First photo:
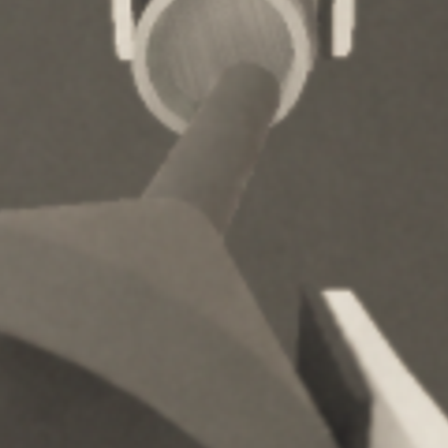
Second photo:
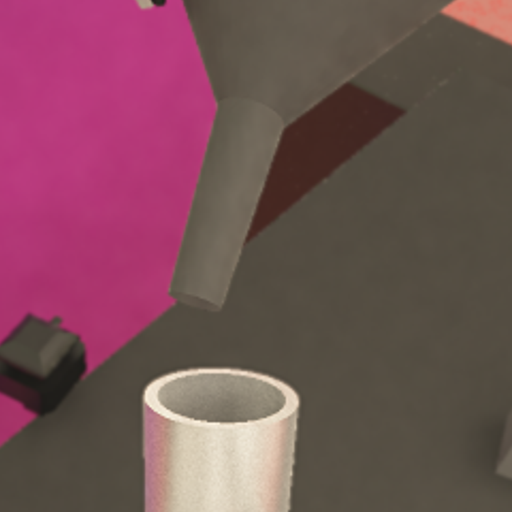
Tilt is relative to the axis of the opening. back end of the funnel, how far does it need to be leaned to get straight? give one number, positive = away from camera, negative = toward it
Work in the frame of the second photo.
-28°
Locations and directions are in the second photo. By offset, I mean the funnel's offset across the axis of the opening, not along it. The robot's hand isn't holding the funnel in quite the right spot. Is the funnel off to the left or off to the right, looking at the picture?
It's off to the left.
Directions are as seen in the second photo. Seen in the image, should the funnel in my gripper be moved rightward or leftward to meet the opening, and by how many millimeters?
Rightward, 5 mm
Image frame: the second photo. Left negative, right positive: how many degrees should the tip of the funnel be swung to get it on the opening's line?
15°
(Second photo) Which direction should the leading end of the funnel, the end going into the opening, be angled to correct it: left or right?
right
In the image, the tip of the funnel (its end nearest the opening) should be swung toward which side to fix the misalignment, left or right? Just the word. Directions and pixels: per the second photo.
right
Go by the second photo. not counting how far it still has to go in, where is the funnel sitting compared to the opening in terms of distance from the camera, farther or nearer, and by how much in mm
farther, 3 mm
